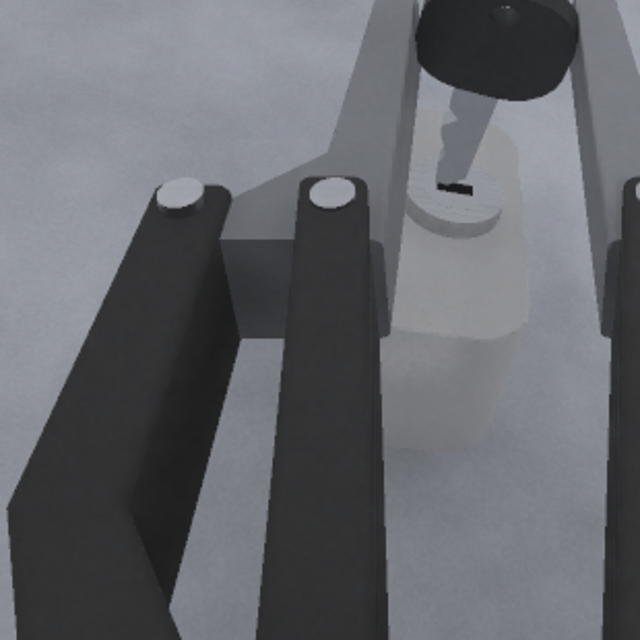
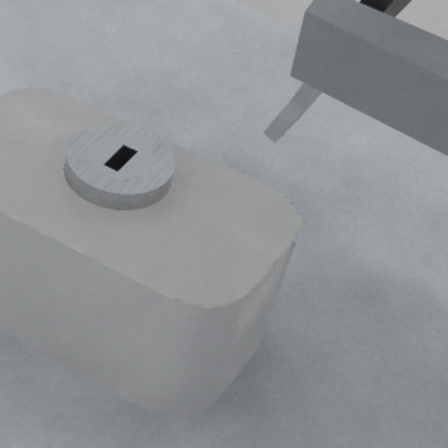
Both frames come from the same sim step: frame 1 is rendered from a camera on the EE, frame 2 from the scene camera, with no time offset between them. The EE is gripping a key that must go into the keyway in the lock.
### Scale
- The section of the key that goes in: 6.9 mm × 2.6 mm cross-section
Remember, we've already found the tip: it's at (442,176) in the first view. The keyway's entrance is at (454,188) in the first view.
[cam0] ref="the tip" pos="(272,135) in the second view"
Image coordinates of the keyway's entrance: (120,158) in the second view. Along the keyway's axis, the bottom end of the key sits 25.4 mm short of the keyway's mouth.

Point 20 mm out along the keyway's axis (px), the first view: (476,109)
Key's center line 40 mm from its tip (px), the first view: (501,22)
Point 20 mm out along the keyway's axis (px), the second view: (137,74)
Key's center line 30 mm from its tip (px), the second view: (377,12)
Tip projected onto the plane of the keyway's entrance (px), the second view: (238,243)
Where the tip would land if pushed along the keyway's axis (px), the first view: (412,285)
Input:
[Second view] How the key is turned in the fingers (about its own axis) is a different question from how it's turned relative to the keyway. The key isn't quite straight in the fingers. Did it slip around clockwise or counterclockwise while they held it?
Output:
It slipped around clockwise, 8 degrees.
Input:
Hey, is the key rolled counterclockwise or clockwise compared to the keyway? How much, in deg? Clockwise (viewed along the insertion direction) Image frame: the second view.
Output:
Clockwise, 5°
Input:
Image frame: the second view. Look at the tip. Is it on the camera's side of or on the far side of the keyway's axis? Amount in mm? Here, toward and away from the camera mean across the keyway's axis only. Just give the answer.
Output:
Camera's side, 17.0 mm
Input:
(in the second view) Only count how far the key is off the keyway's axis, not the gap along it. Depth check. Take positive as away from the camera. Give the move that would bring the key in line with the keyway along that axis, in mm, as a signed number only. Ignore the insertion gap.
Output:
+17.0
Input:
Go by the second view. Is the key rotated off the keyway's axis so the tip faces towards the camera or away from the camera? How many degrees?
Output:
Away, 6°
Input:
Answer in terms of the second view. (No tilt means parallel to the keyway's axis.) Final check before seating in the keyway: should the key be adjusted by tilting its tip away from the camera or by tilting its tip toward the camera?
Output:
It should be adjusted by tilting its tip 6° toward the camera.
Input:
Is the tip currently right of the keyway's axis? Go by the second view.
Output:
Yes
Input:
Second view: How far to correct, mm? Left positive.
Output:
25.1 mm
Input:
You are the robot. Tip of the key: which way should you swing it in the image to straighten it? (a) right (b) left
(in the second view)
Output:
a
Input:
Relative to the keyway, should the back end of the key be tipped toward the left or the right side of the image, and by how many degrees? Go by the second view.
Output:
Toward the left side, 18 degrees
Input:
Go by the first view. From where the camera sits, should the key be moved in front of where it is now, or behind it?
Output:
behind
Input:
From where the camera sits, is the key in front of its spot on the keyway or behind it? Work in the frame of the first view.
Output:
in front
